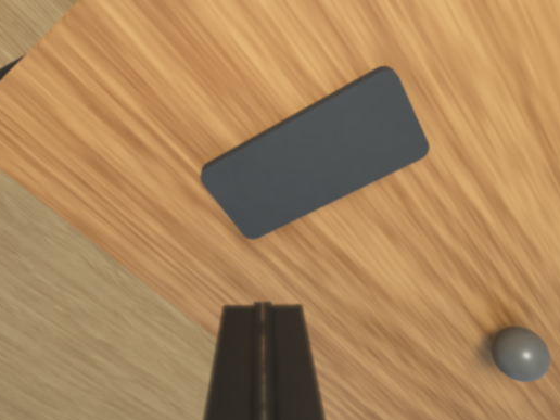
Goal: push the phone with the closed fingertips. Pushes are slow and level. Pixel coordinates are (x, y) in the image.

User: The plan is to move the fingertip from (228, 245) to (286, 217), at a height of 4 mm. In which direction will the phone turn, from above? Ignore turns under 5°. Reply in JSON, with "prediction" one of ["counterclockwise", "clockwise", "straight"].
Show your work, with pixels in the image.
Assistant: In the image, it goes mostly right.
The center of mass is at (312, 161).
The push's line passes below the center of mass.
Pushing right, below the center of mass, turns it counterclockwise.
Answer: {"prediction": "counterclockwise"}
